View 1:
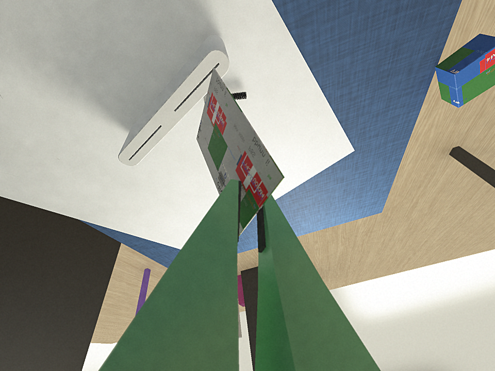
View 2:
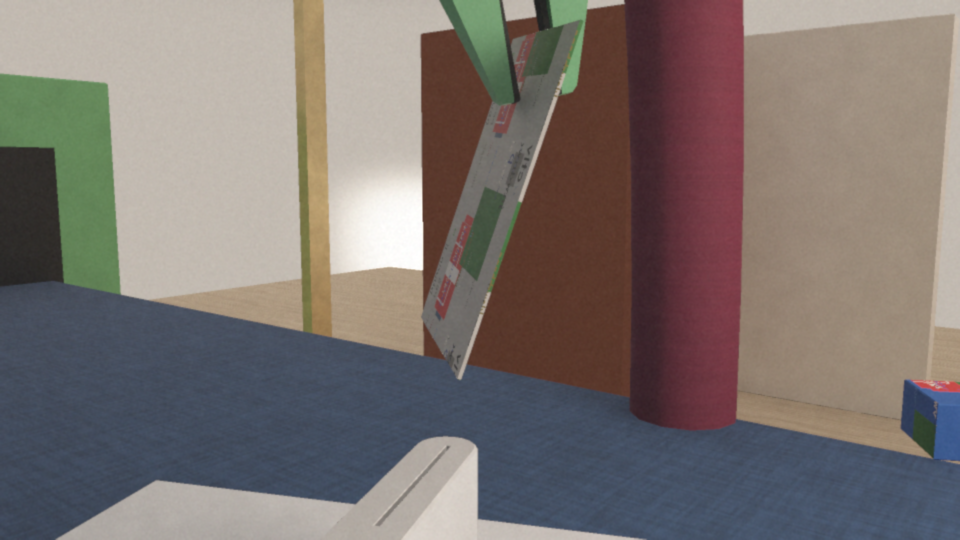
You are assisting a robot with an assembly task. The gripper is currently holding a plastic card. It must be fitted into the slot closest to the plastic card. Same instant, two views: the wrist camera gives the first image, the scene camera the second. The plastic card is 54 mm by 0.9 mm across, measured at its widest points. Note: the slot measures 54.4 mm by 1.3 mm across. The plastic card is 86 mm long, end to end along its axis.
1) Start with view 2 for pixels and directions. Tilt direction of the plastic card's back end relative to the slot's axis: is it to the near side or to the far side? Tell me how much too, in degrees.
2° to the near side

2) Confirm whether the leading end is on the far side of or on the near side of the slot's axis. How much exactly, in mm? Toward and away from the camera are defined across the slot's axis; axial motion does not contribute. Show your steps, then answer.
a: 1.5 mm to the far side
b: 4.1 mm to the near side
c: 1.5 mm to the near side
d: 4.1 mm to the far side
View 2: leading end at [438, 345], slot at [417, 480]
View 1: leading end at [204, 108], slot at [195, 88]
Let g be the gap along the axis, d the offset away from view 2's camera, and s the offset to the right in view 2
s ≈ 6.0 mm
In view 2 it looks 34.7 mm out along the axis: 0.92 g + 0.39 d - 0.01 s = 34.7
In view 1 it looks 10.8 mm out along the axis: 0.36 g - 0.9 d + 0.25 s = 10.8
Solving: g = 36.1 mm, d = 4.1 mm
Final answer: d

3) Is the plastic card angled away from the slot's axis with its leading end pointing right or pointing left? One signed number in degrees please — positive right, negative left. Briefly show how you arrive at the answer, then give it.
Leading end at [438, 345]
50 mm back along its center line: [498, 166]
If it were straight, that would be at [437, 156]
The difference has a component of 61.0 px right
At about 3.85 px/mm, that's 61.0 / 3.85 = 15.8 mm
Its back end leans asin(15.8 / 50) = 18° that way, so its leading end points left
Final answer: -18

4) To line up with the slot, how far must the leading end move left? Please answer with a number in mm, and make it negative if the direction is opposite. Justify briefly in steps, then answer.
Leading end at [438, 345], slot at [417, 480]
Gap along the axis ≈ 36.1 mm
Pushed straight in, it lands at [439, 474]
Its miss has a component of 22.0 px right
Scale that way ≈ 3.7 px/mm
Offset = 22.0 / 3.7 = 5.9 mm
Final answer: 5.9

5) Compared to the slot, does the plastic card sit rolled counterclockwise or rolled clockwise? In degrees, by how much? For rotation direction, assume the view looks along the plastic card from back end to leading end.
30° counterclockwise

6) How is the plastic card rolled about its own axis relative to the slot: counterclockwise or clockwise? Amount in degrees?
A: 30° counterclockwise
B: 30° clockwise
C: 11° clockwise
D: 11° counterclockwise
A

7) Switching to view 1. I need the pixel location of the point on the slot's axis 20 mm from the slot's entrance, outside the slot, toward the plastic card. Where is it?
[194, 99]

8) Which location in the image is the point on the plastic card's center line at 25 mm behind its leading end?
[215, 131]

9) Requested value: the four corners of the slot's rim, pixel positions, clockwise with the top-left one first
[217, 63], [218, 65], [175, 110], [174, 109]

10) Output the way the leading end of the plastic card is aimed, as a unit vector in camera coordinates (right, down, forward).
[-0.40, -0.78, 0.48]

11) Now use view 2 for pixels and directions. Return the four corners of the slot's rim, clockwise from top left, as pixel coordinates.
[445, 446], [449, 446], [380, 523], [375, 523]

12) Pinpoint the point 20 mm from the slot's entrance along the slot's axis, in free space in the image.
[416, 408]

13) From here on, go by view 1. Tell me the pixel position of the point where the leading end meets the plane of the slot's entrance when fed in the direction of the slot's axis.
[204, 88]
